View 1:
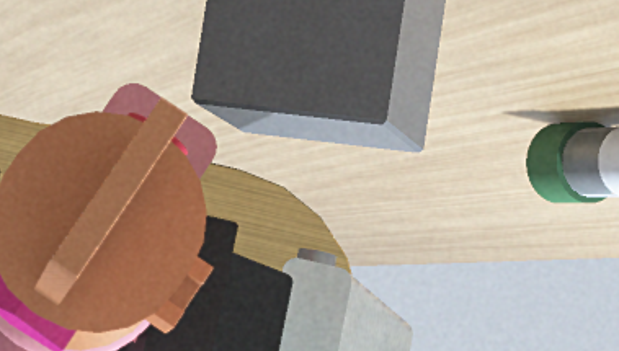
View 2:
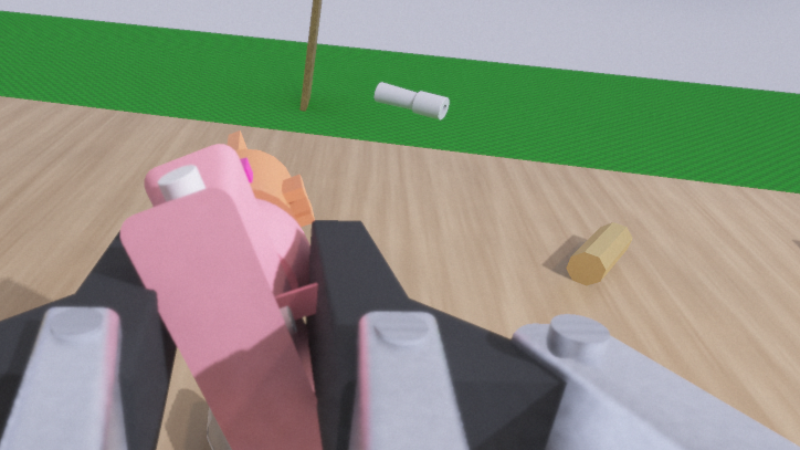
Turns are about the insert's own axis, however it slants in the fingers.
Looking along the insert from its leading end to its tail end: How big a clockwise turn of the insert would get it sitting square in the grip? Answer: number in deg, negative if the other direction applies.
-21.5
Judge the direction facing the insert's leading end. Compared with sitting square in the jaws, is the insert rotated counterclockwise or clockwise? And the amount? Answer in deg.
Clockwise, 21.5°
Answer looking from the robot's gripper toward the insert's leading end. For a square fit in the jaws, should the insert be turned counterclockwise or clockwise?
Clockwise
